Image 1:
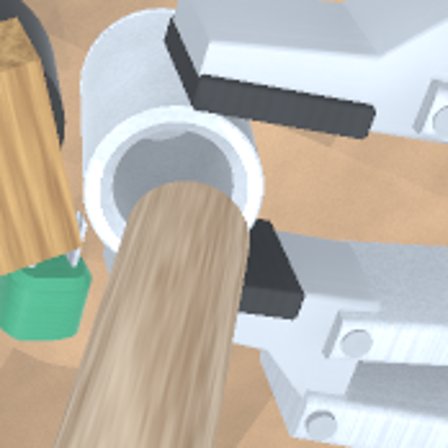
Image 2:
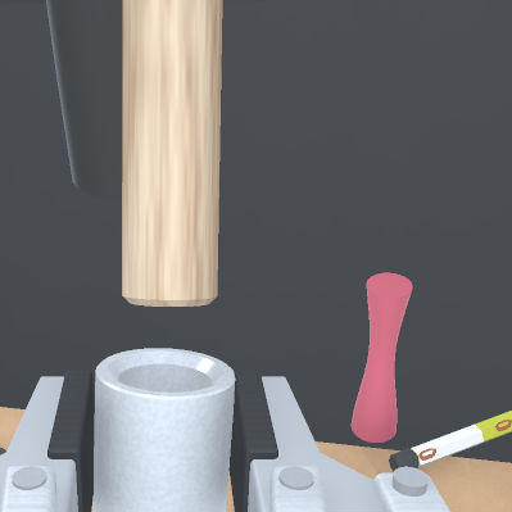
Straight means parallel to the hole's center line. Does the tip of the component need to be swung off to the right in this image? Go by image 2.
No.
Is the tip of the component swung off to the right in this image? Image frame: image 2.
Yes.
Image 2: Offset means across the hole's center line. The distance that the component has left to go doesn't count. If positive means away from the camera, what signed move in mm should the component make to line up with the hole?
+1.1 mm
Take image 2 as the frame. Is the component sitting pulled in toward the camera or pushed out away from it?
Pulled in toward the camera, 1.1 mm.
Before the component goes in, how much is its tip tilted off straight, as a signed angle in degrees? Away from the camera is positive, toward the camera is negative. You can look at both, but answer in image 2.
-9.9°
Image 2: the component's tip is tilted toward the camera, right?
yes
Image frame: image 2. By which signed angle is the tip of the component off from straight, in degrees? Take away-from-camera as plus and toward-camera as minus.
-9.9°
